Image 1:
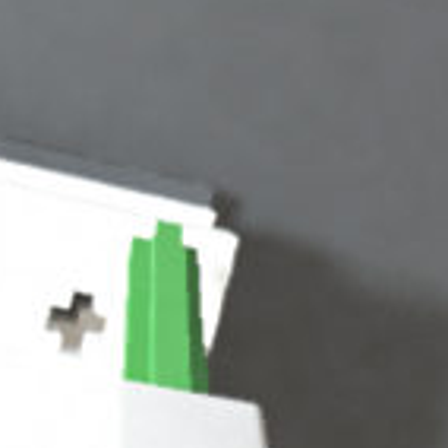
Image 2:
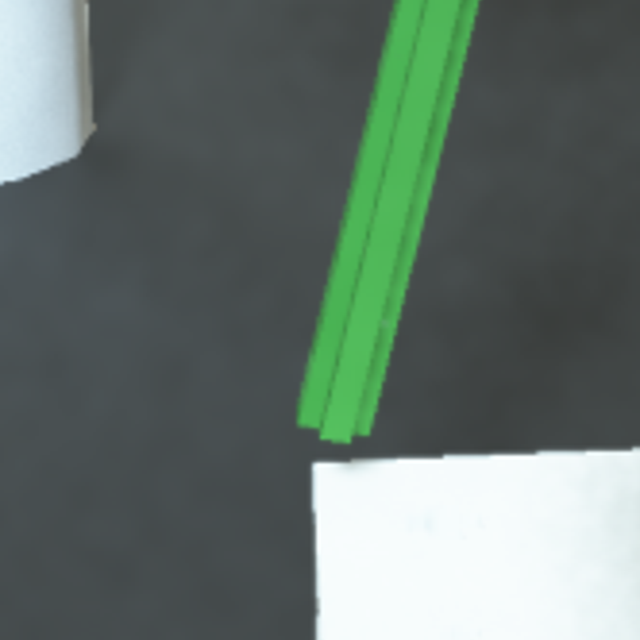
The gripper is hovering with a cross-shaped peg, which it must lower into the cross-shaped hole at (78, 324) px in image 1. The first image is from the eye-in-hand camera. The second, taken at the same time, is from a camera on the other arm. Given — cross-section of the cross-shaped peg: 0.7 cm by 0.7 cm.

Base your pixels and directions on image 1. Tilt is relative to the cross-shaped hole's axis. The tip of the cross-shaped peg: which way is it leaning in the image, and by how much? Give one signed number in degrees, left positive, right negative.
-6°

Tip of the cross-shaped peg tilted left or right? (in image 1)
Right

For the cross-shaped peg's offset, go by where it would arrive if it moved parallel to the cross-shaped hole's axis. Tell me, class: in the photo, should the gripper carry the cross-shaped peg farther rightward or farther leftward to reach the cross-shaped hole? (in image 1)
It should carry it farther leftward.

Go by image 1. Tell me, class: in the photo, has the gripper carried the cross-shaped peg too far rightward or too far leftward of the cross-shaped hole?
It has carried it too far rightward.

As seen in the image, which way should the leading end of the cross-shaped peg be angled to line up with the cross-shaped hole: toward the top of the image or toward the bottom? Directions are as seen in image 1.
bottom

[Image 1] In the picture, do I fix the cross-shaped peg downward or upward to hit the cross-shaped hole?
Fix it downward in the picture.

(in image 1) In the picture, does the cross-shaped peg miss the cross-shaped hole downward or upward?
It misses upward in the picture.

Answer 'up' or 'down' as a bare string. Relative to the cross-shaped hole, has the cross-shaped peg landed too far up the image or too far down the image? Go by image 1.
up
